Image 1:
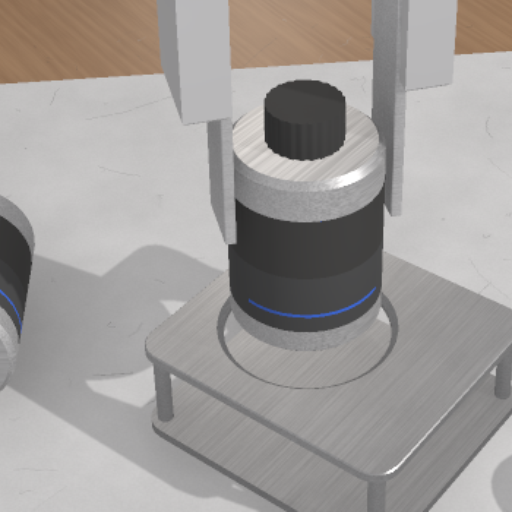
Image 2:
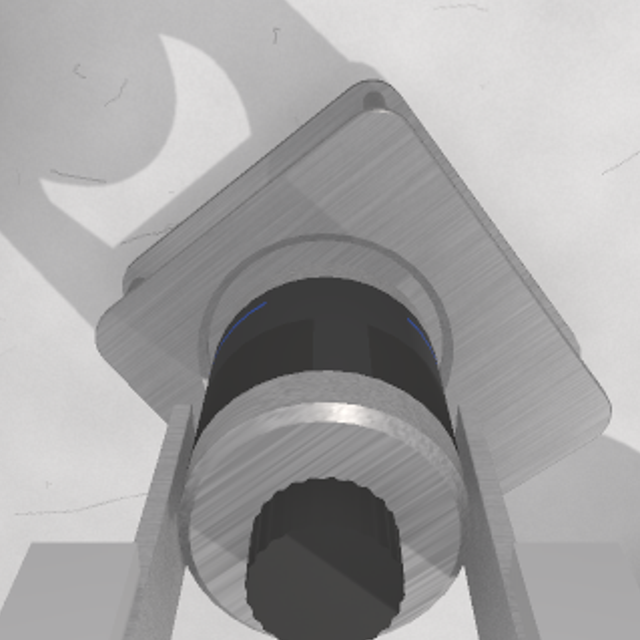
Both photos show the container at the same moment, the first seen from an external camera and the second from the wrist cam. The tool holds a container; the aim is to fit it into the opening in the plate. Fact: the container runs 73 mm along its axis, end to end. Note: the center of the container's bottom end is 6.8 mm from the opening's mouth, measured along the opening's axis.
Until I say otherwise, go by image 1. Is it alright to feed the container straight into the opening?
Yes. It's lined up and straight, so slide it straight in.
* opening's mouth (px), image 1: (307, 324)
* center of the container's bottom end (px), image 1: (305, 303)
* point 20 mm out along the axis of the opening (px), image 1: (306, 273)
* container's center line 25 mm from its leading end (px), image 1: (305, 238)
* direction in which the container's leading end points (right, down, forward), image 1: [0.02, 0.84, 0.53]
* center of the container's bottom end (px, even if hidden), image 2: (325, 363)
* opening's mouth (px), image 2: (325, 356)
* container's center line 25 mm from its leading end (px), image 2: (325, 423)
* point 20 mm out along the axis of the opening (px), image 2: (324, 400)
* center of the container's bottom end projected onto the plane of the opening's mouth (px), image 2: (325, 349)
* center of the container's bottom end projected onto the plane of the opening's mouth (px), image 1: (305, 320)
